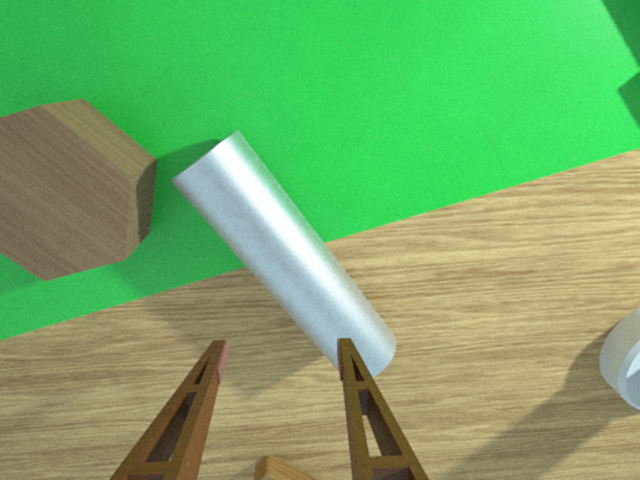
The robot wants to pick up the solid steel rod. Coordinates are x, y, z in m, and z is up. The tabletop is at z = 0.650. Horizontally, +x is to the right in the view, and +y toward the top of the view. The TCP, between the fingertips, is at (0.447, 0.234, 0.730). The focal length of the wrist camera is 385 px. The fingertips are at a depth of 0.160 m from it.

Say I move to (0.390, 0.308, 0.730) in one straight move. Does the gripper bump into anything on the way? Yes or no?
No

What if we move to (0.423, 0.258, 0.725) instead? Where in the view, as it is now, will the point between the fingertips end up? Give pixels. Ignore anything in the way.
(221, 289)

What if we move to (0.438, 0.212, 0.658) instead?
(275, 296)

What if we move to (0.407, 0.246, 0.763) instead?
(150, 385)

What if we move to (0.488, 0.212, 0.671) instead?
(360, 307)
